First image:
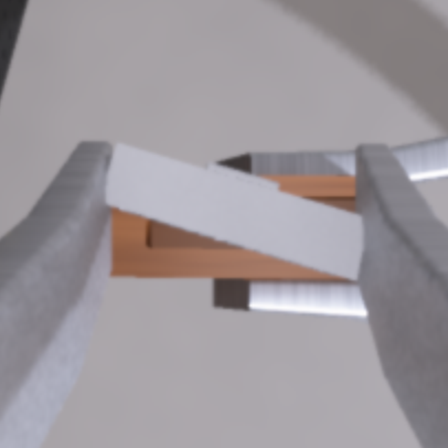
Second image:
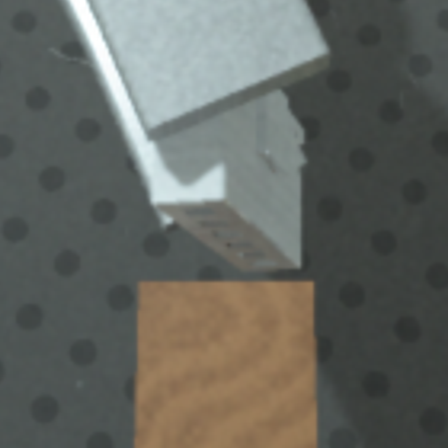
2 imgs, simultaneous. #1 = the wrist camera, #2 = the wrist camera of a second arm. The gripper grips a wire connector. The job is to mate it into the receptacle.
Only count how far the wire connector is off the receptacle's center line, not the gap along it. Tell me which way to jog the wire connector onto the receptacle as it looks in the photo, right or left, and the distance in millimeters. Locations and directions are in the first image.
Right, 3.3 millimeters
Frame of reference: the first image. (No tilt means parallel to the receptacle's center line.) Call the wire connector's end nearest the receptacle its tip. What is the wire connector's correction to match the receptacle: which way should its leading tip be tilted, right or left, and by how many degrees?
Right, 3 degrees
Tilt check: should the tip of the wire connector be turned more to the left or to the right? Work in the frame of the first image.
right
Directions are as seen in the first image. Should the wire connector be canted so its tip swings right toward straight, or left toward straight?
Right
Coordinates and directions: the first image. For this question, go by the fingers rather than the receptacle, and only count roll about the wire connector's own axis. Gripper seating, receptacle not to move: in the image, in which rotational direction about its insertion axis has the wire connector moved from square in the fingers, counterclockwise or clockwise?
Clockwise
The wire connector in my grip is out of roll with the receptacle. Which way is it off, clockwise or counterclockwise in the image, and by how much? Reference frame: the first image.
Clockwise, by 15°.
